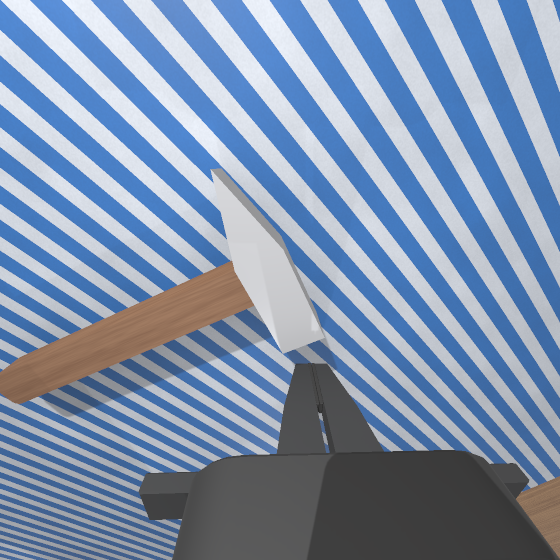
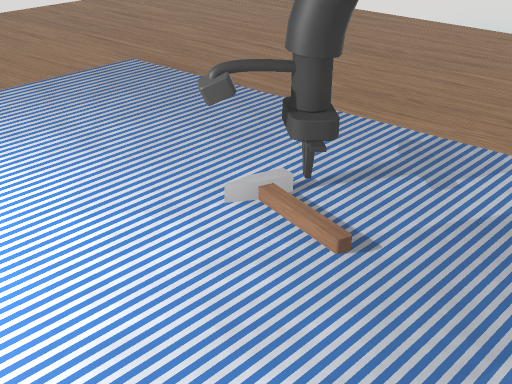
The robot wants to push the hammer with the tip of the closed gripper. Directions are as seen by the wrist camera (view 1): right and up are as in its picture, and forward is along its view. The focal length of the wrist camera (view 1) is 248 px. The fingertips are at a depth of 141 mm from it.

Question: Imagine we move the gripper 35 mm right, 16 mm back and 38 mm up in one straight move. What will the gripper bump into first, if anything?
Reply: Nothing
